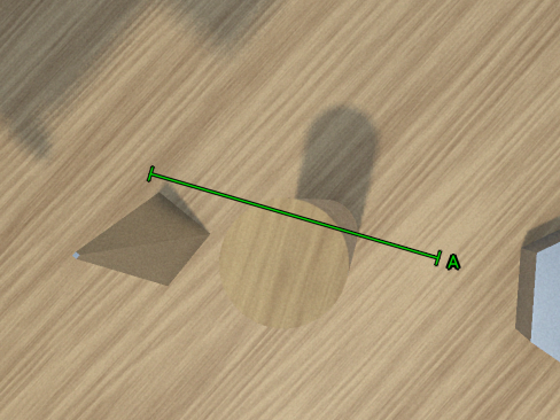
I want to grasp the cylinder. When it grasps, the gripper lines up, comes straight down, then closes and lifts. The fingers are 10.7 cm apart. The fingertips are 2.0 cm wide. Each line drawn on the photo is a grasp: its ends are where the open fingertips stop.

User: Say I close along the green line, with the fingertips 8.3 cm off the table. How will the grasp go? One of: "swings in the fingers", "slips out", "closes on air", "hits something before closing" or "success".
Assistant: success
